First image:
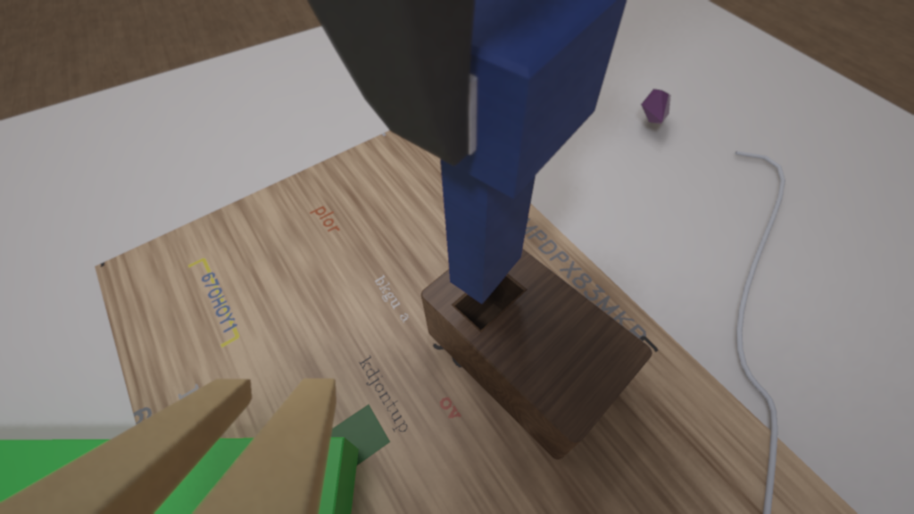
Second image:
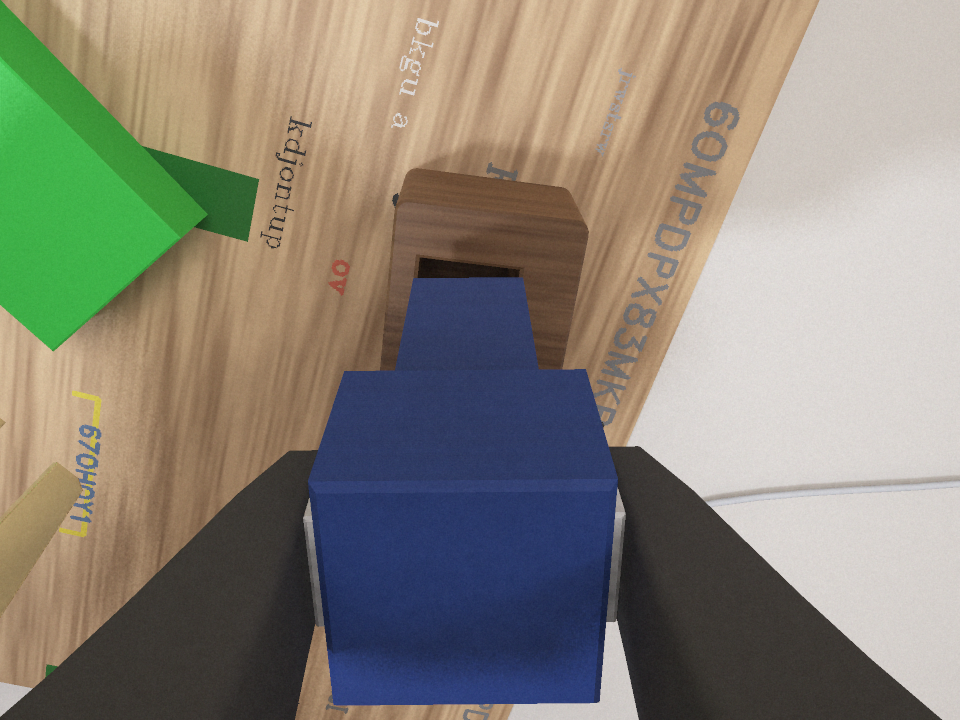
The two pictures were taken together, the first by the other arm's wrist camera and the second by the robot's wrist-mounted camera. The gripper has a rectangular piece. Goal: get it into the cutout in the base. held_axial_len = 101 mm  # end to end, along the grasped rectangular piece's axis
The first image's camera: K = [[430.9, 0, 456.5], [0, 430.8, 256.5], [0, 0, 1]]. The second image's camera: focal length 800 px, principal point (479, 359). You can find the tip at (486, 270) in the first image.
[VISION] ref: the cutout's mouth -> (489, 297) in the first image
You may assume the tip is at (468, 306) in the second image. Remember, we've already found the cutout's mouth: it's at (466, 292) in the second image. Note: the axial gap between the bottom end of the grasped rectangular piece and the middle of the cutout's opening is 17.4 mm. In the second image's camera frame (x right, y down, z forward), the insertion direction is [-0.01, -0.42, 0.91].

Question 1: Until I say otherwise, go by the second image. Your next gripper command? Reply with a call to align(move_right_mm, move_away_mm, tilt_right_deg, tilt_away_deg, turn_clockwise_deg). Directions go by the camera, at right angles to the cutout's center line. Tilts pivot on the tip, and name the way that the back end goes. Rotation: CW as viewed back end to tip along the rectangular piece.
align(-0.6, 2.9, 0, 0, 8)

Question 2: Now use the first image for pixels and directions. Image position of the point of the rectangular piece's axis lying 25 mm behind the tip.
(488, 231)

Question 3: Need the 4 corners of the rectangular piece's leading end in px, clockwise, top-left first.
(490, 241), (518, 258), (481, 302), (452, 282)

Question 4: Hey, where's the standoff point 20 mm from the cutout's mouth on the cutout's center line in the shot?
(491, 271)

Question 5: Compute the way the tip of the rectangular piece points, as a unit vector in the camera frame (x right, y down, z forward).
[0.03, 0.55, 0.84]

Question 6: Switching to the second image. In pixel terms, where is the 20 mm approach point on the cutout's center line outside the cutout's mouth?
(466, 322)

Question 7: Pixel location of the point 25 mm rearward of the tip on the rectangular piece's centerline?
(468, 350)

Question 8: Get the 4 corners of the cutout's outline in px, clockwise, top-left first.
(419, 258), (520, 270), (511, 326), (413, 314)

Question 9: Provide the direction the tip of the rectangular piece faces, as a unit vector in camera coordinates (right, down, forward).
[-0.01, -0.43, 0.90]

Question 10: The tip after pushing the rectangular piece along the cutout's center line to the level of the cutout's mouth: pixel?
(468, 282)

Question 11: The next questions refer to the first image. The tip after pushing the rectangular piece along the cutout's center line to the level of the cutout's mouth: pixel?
(484, 292)

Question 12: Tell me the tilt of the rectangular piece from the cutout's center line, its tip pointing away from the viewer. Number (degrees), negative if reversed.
0

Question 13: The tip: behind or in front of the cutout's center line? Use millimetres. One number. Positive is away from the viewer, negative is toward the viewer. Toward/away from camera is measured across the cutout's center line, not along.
2.1

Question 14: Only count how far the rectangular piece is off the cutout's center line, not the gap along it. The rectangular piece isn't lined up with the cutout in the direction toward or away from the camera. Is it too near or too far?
Too far
